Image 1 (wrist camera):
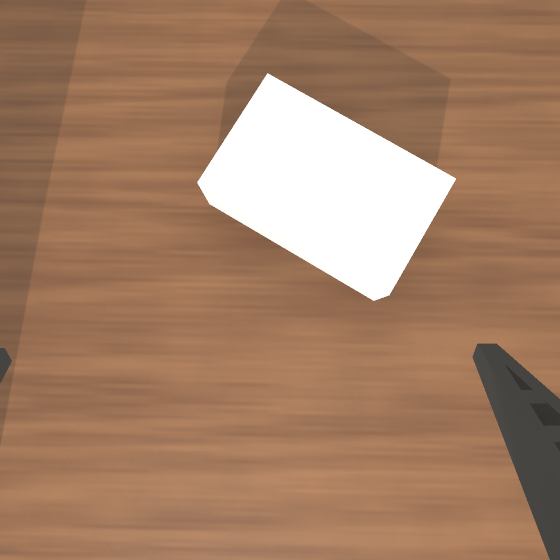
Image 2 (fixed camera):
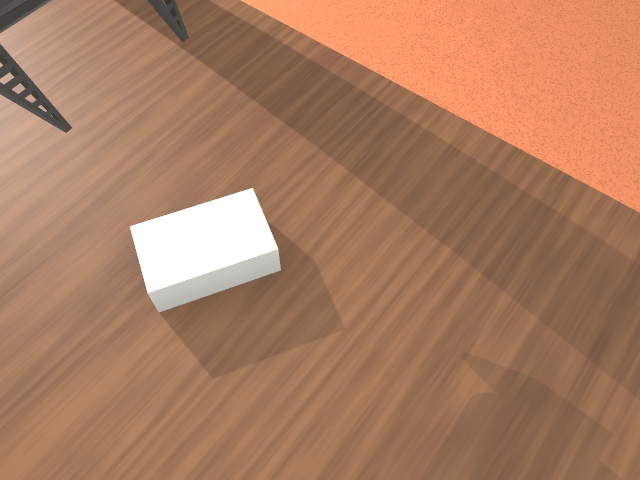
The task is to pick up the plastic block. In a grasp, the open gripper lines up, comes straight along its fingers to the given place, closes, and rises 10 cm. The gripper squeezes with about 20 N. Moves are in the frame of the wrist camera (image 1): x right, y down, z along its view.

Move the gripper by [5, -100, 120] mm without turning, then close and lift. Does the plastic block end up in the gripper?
No.

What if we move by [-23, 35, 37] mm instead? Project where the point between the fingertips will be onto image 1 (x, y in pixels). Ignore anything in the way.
[179, 442]

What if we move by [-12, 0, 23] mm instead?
[204, 338]

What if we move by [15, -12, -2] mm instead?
[306, 300]

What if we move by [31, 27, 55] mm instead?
[342, 403]
